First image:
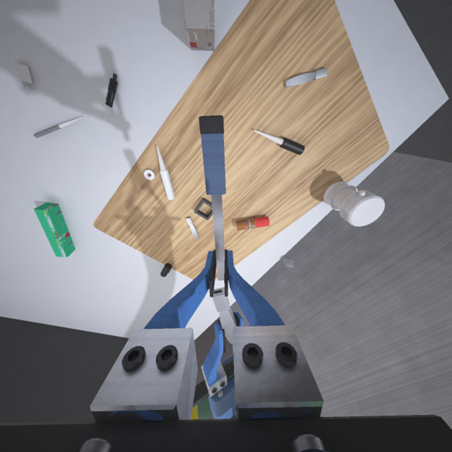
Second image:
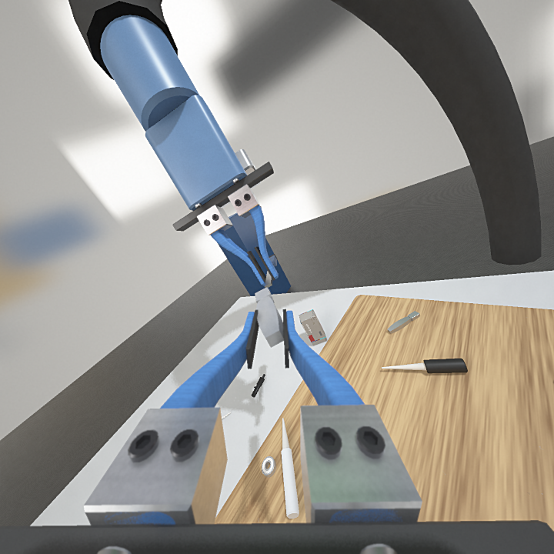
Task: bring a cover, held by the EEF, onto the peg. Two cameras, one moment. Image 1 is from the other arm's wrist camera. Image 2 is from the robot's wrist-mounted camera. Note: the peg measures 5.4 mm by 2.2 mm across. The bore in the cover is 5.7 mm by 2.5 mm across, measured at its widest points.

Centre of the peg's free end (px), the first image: (222, 279)
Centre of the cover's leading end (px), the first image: (218, 291)
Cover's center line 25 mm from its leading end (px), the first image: (225, 314)
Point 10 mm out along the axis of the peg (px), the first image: (222, 290)
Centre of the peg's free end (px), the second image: (268, 285)
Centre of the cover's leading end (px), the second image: (263, 293)
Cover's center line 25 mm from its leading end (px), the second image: (266, 307)
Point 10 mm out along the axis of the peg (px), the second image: (267, 290)
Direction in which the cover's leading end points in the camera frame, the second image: [-0.15, -0.18, 0.97]
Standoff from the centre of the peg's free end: 11.4 mm
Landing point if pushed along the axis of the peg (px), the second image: (264, 287)
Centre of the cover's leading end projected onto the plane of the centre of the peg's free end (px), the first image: (217, 279)
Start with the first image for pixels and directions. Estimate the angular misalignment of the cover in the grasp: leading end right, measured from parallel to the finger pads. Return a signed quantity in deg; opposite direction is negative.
-9
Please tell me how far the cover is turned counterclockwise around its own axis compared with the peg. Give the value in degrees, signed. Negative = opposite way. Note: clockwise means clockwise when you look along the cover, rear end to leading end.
-5
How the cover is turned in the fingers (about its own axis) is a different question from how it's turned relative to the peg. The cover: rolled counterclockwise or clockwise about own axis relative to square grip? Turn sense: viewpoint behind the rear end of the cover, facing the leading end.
Counterclockwise
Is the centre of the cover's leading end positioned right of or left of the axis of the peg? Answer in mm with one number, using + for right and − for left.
-3.4
